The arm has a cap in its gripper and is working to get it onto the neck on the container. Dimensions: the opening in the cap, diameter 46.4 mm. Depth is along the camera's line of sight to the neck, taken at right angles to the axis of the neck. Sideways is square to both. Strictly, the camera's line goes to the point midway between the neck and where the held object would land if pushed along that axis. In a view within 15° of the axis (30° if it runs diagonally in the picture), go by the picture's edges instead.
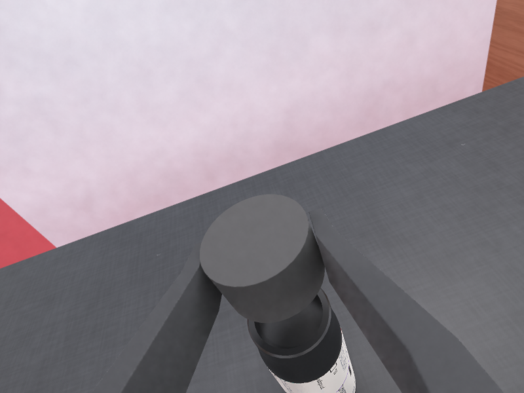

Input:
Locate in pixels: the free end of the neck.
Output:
(287, 312)

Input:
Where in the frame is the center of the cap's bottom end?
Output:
(274, 273)

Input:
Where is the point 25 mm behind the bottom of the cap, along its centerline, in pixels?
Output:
(255, 241)

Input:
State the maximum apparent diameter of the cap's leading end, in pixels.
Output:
103 px

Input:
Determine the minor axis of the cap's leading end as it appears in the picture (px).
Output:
82 px

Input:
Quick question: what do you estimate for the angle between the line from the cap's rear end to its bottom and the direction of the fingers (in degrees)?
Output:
72 degrees

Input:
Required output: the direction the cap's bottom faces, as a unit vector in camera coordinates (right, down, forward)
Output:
[0.34, 0.71, 0.62]

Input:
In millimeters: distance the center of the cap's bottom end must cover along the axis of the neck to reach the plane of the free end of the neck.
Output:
31.8 mm

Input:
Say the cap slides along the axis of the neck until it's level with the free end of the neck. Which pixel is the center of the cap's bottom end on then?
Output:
(289, 306)

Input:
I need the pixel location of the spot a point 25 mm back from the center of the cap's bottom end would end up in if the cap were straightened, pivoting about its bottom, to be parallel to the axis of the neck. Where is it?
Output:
(259, 241)

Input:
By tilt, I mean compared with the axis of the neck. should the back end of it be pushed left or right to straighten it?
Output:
right

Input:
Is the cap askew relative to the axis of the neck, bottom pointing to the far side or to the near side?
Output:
Near side

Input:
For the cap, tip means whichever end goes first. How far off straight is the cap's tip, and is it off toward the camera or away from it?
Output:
2°, toward the camera
